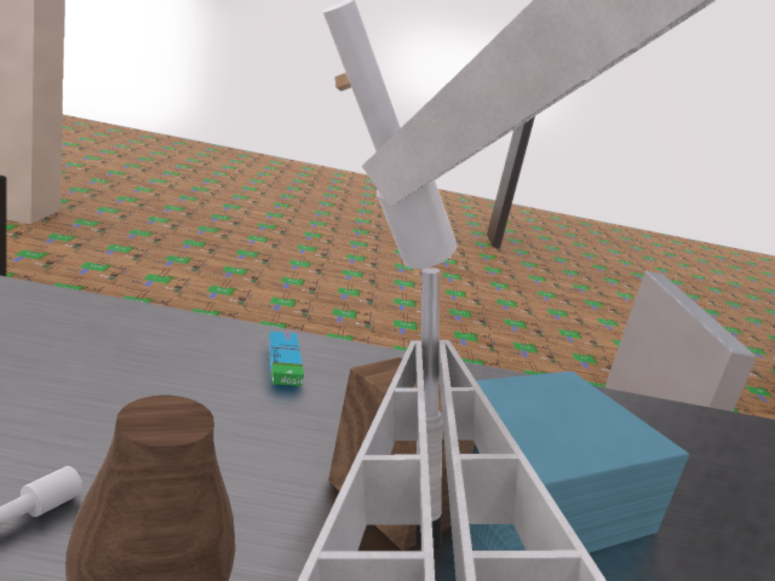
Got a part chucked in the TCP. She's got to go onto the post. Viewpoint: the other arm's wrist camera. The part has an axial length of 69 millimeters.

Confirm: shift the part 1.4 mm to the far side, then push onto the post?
No. That move goes the wrong way. Swing the part's rear end 18° right and 13° to the far side, pivoting on its leading end. Shift the part 1.4 mm to the near side. Then slide it straight on.
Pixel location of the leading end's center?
(430, 253)
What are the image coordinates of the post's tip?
(430, 270)
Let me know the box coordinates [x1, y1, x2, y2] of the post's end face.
[421, 267, 440, 273]
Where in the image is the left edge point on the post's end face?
(421, 270)
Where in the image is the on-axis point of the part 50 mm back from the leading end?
(367, 84)
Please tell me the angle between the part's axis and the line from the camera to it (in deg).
63°
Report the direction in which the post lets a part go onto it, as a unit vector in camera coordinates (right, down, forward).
[0.01, 0.95, 0.33]
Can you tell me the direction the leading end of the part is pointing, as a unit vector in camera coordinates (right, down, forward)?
[0.34, 0.81, 0.48]
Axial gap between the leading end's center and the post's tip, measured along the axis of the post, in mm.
4.5 mm
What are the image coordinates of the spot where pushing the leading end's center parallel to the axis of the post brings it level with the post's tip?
(430, 269)
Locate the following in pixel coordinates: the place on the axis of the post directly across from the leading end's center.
(431, 255)
